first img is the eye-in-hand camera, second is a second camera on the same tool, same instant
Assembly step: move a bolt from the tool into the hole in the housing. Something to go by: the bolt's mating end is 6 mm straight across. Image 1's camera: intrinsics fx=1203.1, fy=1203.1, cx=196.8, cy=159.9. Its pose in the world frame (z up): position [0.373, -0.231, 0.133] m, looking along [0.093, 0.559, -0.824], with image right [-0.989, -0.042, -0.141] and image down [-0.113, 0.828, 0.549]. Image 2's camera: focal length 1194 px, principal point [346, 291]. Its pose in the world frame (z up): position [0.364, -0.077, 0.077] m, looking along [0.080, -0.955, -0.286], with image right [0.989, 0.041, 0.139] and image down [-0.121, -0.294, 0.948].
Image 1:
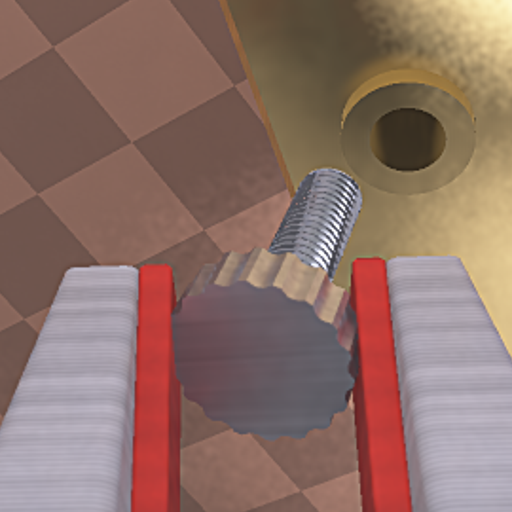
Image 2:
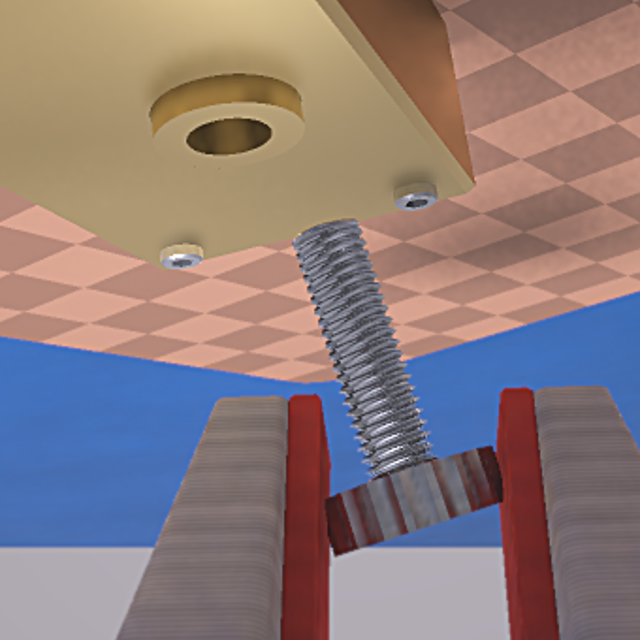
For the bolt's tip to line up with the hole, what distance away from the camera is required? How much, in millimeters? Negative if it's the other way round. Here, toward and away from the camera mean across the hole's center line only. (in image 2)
0.4
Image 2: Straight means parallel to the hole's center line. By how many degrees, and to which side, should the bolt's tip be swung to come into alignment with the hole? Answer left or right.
10 degrees, right
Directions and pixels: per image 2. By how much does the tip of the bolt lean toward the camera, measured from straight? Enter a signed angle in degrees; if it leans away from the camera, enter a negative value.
4°
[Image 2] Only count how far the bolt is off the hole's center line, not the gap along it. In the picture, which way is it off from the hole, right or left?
right
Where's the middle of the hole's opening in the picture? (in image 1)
[407, 140]
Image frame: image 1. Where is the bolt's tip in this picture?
[330, 195]
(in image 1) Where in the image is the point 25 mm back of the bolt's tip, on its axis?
[256, 363]
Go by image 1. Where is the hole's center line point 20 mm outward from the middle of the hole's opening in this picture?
[408, 270]
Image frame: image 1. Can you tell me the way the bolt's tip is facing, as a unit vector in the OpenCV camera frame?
[0.31, -0.47, 0.83]
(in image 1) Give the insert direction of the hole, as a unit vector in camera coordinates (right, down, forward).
[0.14, -0.55, 0.82]
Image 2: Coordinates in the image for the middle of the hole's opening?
[229, 137]
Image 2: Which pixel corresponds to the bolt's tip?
[325, 231]
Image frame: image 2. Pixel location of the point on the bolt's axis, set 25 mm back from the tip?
[422, 527]
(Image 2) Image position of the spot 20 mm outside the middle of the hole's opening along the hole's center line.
[257, 366]
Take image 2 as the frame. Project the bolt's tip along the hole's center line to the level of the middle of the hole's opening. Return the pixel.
[309, 124]
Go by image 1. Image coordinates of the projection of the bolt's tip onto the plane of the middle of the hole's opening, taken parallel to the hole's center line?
[335, 138]
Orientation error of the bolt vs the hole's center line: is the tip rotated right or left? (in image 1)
right
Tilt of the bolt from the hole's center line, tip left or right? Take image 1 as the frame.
right
